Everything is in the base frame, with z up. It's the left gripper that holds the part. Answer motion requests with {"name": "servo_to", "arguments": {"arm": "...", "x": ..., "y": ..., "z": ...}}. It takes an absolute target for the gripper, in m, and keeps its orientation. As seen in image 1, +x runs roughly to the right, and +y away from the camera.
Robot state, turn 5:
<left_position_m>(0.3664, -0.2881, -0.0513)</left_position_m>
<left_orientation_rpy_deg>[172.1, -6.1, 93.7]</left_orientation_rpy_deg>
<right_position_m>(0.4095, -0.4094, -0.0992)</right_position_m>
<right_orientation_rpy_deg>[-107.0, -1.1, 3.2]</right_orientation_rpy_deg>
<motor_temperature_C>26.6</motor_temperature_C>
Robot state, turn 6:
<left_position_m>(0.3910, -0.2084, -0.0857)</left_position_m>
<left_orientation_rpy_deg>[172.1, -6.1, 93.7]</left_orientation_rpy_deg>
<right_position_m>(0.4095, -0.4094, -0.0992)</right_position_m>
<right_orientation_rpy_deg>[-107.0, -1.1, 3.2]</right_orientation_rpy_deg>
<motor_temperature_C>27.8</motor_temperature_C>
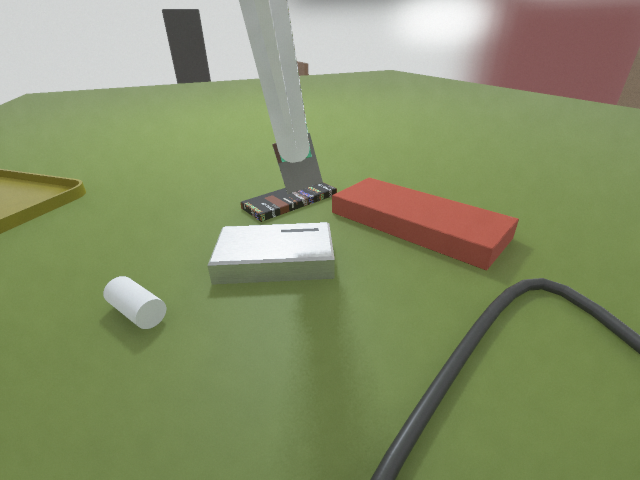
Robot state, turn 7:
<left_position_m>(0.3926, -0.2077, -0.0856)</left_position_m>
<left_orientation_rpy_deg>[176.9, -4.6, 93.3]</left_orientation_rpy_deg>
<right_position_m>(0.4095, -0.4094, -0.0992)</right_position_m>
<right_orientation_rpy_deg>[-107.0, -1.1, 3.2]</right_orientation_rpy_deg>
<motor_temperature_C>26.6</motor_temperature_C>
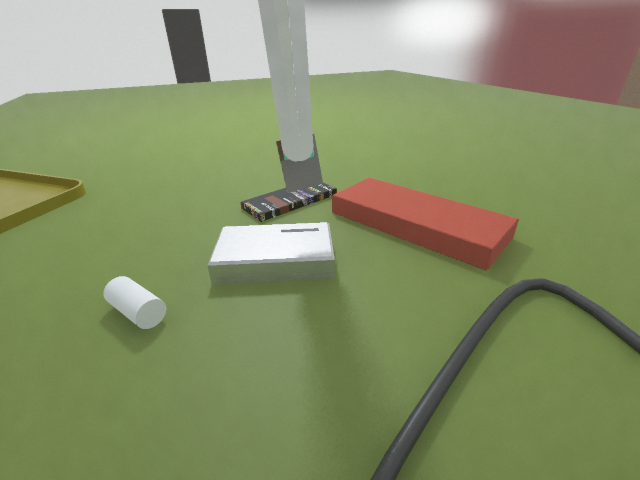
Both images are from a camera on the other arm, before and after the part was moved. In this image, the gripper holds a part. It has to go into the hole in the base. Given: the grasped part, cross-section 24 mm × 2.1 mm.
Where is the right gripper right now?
(0.4095, -0.4094, -0.0992)
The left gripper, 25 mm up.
{"name": "servo_to", "arguments": {"arm": "left", "x": 0.3926, "y": -0.2077, "z": -0.0606}}
